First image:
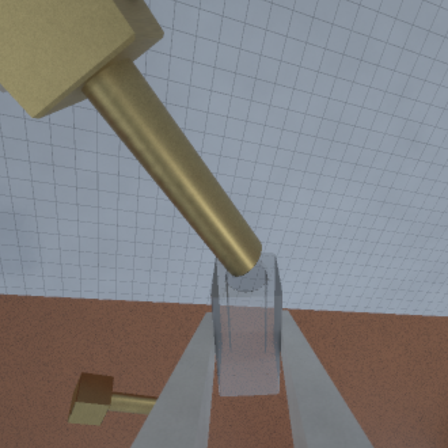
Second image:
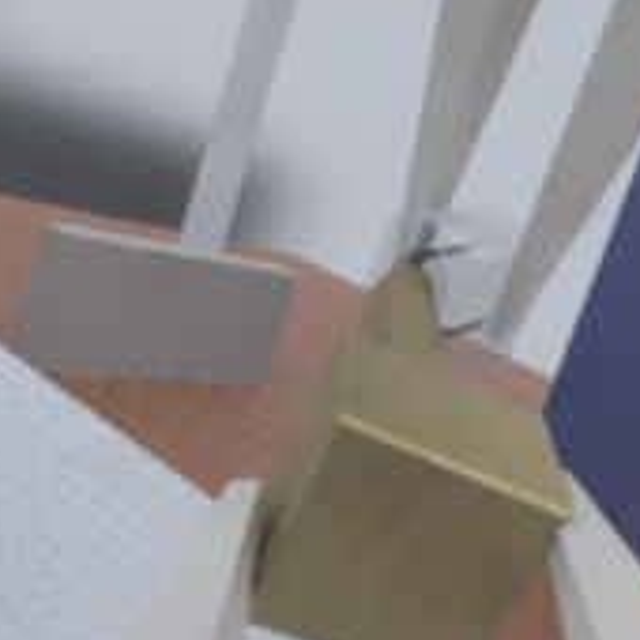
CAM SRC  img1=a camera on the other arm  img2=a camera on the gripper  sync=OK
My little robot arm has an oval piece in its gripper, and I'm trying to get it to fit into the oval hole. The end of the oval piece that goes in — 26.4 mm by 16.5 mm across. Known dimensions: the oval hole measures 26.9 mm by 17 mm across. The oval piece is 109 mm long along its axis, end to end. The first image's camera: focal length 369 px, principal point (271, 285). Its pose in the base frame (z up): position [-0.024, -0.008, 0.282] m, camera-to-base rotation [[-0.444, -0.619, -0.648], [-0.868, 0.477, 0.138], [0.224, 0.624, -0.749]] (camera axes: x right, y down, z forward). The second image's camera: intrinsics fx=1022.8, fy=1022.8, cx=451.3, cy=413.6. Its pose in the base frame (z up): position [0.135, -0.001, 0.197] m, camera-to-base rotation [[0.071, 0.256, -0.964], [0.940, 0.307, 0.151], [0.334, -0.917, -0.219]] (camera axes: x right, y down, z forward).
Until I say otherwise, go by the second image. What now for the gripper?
Tilt the oval piece's tail end 19° toward the top of the picture and 27° away from the viewer, pivoting on its tip. Twist it 3° anticlockwise, as seen from its tail end. Move the oval piece 2.1 mm toward the top of the picture and 1.6 mm toward the viewer. Then push it straight in.
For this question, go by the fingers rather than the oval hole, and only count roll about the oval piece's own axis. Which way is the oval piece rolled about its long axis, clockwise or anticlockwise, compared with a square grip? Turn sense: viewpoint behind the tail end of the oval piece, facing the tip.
clockwise
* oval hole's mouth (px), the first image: (246, 272)
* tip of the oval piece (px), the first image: (245, 257)
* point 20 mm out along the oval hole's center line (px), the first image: (245, 226)
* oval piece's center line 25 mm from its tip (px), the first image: (208, 208)
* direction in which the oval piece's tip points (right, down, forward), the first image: [0.52, 0.69, 0.50]
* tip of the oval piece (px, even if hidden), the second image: (394, 314)
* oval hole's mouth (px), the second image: (410, 302)
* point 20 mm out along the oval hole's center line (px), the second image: (367, 311)
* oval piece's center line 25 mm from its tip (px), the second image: (395, 353)
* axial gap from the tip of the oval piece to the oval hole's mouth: 5.6 mm
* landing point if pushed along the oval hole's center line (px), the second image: (406, 311)
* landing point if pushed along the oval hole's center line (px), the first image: (245, 269)
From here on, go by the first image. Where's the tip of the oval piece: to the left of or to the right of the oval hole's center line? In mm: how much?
0.1 mm left
